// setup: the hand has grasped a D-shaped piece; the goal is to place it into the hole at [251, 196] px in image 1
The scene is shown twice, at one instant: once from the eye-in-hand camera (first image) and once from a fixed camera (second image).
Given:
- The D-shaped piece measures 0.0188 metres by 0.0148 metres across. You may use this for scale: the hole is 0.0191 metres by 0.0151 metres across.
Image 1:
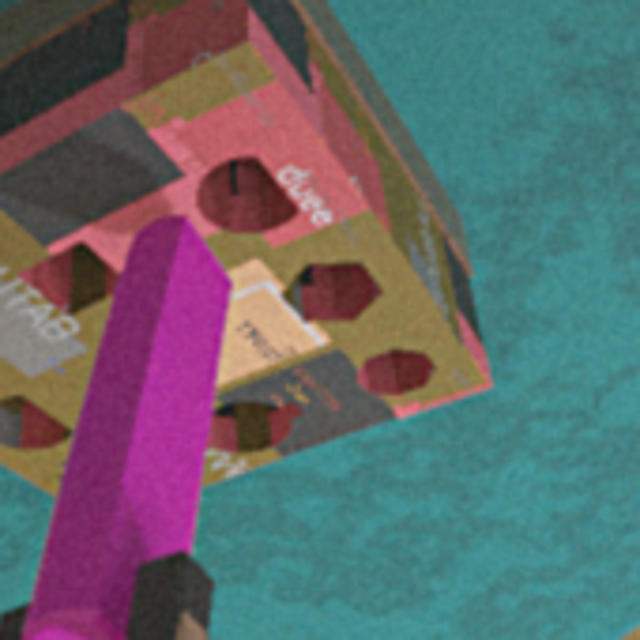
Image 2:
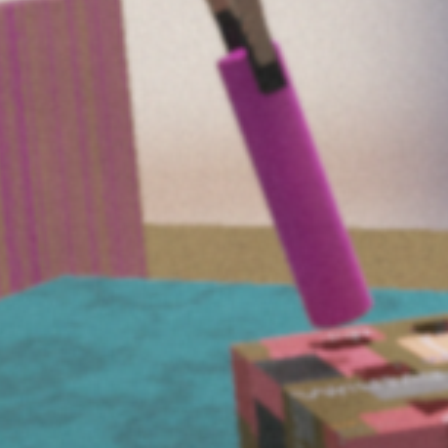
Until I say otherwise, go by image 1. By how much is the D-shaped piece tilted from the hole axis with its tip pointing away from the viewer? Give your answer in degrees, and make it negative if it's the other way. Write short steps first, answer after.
If it were straight, the D-shaped piece would be seen about 47° from end-on
It's seen about 35° from end-on
Its tail end leans 47 - 35 = 12° toward the viewer, so its tip points away from the viewer
So: 12
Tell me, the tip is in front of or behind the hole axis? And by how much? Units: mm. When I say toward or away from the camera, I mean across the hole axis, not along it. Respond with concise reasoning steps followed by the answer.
Image 1: tip at (183, 258), hole at (251, 196)
Image 2: tip at (342, 316), hole at (340, 342)
Let g be the gap along the axis, d the offset away from image 1's camera, and s the offset to the right in image 1
s ≈ -11.7 mm
In image 1 it looks 9.7 mm out along the axis: 0.69 g + 0.72 d + 0.03 s = 9.7
In image 2 it looks 7.2 mm out along the axis: 0.97 g - 0.05 d + 0.23 s = 7.2
Solving: g = 10.4 mm, d = 4.0 mm
So: Behind, 4.0 mm
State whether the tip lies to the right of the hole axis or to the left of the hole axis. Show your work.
Tip at (183, 258), hole at (251, 196)
Gap along the axis ≈ 10.4 mm
Pushed straight in, it lands at (183, 215)
Its miss has a component of 68.0 px to the left
Scale that way ≈ 5.83 px/mm
Offset = 68.0 / 5.83 = 11.7 mm
So: Left
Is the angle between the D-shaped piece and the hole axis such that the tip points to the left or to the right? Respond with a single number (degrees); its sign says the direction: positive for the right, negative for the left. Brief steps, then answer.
Tip at (183, 258)
50 mm back along its center line: (136, 469)
If it were straight, that would be at (188, 518)
The difference has a component of 46.1 px to the left
At about 7.2 px/mm, that's 46.1 / 7.2 = 6.4 mm
Its tail end leans asin(6.4 / 50) = 7° that way, so its tip points to the right
So: 7
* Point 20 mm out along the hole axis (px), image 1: (256, 281)
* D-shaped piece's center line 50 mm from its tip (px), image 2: (283, 154)
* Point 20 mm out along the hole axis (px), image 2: (334, 274)
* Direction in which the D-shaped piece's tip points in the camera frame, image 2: [0.34, 0.93, 0.12]
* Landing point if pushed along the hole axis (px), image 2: (345, 352)
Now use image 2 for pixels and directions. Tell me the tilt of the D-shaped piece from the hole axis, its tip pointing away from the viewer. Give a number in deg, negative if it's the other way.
4
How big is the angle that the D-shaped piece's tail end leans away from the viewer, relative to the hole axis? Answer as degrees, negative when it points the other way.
-4
